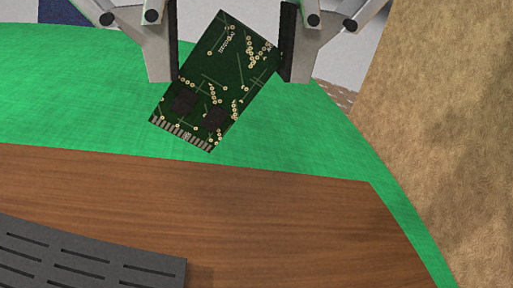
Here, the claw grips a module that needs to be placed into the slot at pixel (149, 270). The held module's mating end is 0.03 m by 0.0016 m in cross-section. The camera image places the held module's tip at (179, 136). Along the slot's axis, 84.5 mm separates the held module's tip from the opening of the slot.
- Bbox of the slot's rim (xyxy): [123, 263, 175, 277]
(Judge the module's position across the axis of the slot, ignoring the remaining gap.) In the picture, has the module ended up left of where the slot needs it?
No
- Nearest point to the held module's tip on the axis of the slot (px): (172, 149)
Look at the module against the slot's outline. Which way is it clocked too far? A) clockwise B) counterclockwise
B
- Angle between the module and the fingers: 33.0 deg
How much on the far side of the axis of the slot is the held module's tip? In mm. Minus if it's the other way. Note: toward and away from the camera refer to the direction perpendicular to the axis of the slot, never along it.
+11
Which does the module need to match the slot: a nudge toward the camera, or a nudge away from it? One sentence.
It needs a nudge toward the camera.
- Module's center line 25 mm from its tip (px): (213, 89)
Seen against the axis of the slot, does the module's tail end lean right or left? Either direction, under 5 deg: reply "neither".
Right
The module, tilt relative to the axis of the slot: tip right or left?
Left
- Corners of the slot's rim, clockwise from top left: (124, 263), (175, 274), (175, 277), (123, 266)
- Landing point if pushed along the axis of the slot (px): (155, 256)
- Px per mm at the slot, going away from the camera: 1.4
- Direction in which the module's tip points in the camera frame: [-0.52, 0.67, 0.53]
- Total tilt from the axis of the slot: 20.5 deg
